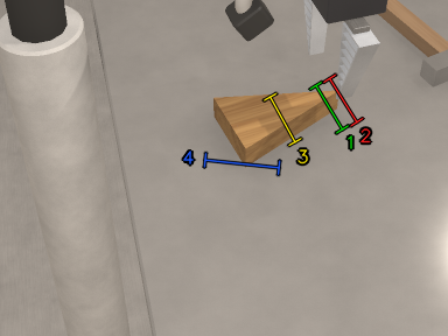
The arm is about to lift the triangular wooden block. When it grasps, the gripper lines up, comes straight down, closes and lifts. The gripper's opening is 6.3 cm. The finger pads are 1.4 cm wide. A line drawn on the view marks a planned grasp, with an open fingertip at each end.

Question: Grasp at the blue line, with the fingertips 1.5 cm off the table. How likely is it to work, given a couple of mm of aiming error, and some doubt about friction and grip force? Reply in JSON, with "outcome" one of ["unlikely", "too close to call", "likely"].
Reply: {"outcome": "unlikely"}
